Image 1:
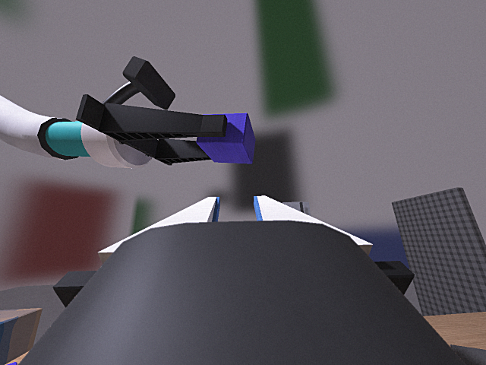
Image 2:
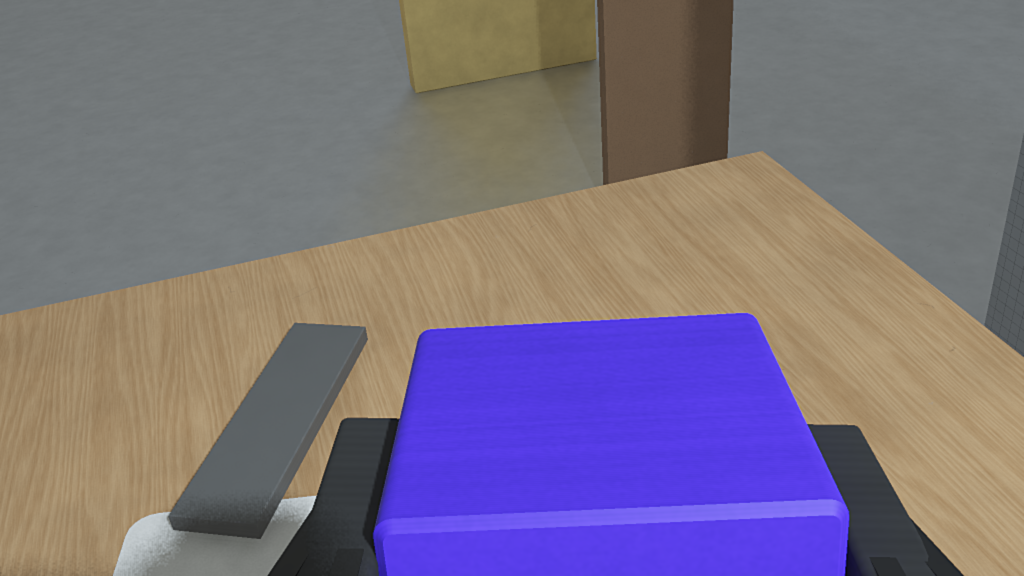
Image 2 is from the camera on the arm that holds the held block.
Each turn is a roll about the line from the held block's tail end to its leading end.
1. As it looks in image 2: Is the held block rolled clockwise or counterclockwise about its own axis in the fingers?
counterclockwise
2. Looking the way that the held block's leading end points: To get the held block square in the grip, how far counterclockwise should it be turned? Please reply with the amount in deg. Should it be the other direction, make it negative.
-4
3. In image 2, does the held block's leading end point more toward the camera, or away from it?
away
